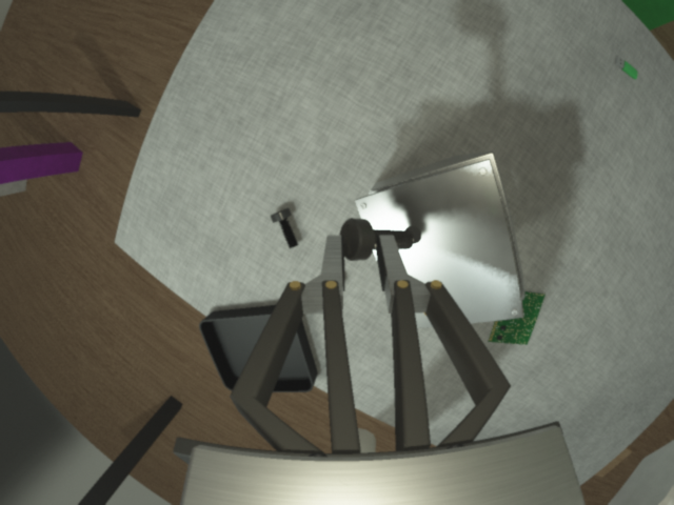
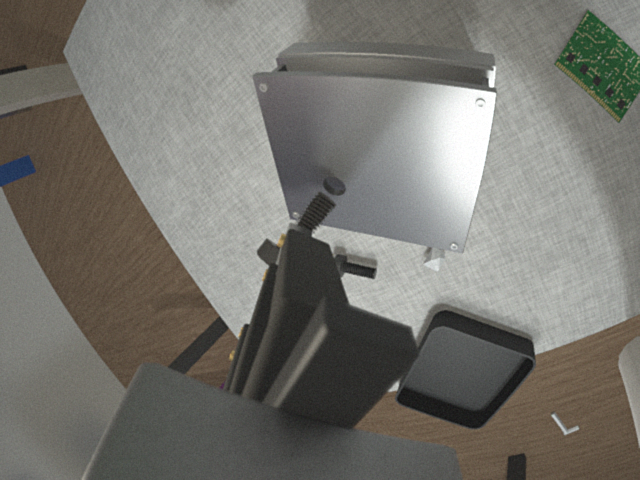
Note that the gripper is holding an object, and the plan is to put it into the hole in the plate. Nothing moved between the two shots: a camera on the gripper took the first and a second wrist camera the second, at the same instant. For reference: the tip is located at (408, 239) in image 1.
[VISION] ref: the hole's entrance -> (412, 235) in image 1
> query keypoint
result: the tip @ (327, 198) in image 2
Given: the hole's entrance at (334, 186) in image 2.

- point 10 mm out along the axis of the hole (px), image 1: (407, 240)
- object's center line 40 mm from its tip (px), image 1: (351, 239)
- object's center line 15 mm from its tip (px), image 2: (308, 222)
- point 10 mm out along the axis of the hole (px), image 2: (327, 199)
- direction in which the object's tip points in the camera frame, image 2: [0.62, -0.79, 0.04]
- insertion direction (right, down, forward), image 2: [0.37, -0.72, 0.58]
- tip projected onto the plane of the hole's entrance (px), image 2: (334, 186)
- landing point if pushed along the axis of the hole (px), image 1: (412, 234)

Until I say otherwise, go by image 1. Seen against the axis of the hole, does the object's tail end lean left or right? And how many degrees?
left, 33°

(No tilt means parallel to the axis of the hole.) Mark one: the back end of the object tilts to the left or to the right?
left

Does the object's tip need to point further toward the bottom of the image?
No

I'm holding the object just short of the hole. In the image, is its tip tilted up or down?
Down
